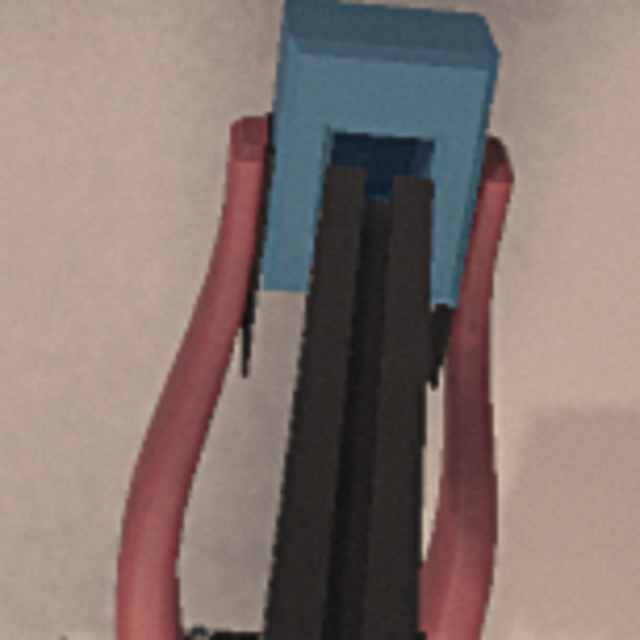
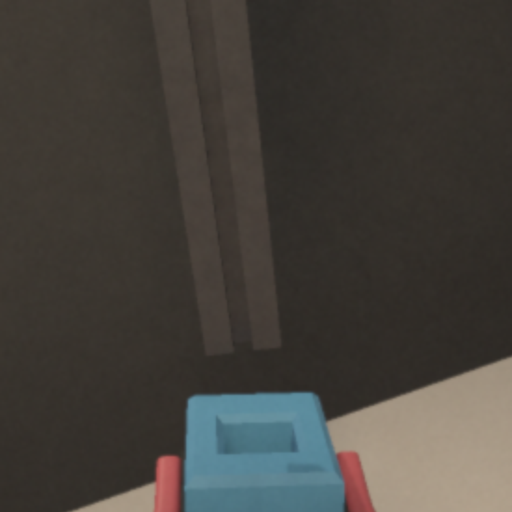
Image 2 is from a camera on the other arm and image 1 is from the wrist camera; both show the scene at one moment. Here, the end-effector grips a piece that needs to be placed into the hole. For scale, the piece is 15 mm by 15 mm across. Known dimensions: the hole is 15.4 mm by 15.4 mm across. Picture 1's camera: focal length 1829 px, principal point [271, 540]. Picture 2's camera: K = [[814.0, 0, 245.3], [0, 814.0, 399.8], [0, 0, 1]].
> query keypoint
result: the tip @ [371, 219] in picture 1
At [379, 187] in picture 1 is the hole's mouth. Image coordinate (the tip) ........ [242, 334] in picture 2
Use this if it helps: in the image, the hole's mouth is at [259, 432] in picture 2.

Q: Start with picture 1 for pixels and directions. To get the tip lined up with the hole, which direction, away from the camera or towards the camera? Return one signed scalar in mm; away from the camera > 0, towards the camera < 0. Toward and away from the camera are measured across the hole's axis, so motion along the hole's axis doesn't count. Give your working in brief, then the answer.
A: Picture 1: tip at [371, 219], hole at [379, 187]
Picture 2: tip at [242, 334], hole at [259, 432]
Let g be the gap along the axis, d the offset away from picture 1's camera, and s the offset to the right in picture 1
s ≈ -2.0 mm
In picture 1 it looks 4.1 mm out along the axis: 0.4 g + 0.92 d + 0.01 s = 4.1
In picture 2 it looks 20.1 mm out along the axis: 0.89 g - 0.42 d + 0.18 s = 20.1
Solving: g = 20.8 mm, d = -4.6 mm
Answer: 4.6
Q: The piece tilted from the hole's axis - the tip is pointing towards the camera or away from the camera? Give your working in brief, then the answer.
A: Tip at [371, 219]
50 mm back along its center line: [353, 427]
If it were straight, that would be at [407, 394]
The difference has a component of 23.5 px away from the camera
At about 7.34 px/mm, that's 23.5 / 7.34 = 3.2 mm
Its back end leans asin(3.2 / 50) = 4° that way, so its tip points towards the camera
Answer: towards
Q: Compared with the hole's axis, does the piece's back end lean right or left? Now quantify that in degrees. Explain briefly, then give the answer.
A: Tip at [371, 219]
50 mm back along its center line: [353, 427]
If it were straight, that would be at [407, 394]
The difference has a component of 60.0 px left
At about 8.54 px/mm, that's 60.0 / 8.54 = 7.0 mm
Its back end leans asin(7.0 / 50) = 8° that way, so its tip points right
Answer: left, 8 deg
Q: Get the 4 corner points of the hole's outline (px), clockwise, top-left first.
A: [334, 134], [437, 143], [422, 238], [322, 230]
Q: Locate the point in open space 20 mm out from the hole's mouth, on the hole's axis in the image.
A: [391, 243]
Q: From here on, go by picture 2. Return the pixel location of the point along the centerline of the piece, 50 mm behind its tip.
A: [209, 78]
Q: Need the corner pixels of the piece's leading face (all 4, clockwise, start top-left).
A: [206, 322], [276, 314], [281, 347], [206, 356]
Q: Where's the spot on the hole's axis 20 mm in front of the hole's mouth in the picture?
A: [259, 344]
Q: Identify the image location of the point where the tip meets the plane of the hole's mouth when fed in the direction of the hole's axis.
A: [243, 424]
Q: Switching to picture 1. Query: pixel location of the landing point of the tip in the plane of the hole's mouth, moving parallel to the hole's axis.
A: [360, 163]
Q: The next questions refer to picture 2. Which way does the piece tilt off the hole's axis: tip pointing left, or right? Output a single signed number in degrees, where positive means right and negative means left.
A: 6
